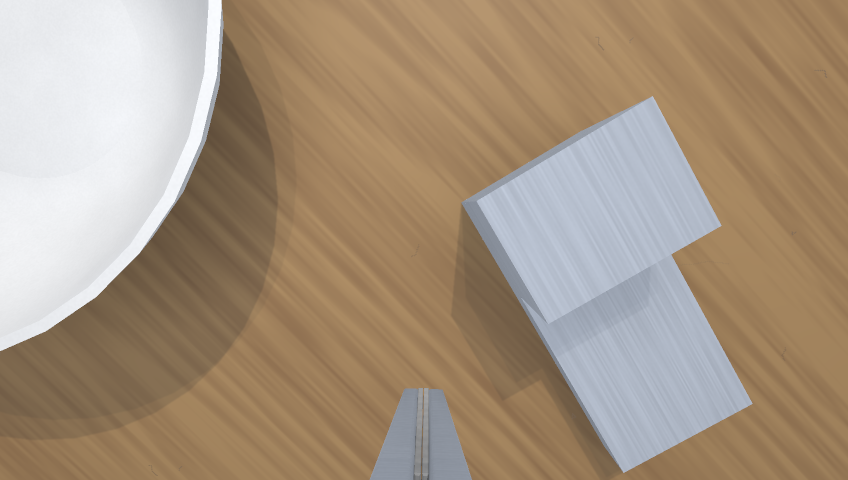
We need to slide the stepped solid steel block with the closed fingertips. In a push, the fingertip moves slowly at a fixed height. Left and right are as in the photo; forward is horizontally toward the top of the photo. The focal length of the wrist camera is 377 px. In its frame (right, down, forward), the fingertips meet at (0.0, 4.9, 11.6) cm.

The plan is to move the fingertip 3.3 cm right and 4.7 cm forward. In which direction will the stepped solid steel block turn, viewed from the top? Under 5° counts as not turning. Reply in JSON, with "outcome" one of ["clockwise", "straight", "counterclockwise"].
{"outcome": "clockwise"}

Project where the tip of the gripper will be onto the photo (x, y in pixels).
(534, 246)

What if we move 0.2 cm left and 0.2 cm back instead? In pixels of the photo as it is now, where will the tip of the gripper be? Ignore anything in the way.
(417, 406)

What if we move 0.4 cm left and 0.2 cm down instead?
(410, 396)

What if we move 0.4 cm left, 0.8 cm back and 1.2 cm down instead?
(412, 404)

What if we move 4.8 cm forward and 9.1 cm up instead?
(402, 412)

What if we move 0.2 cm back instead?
(423, 406)
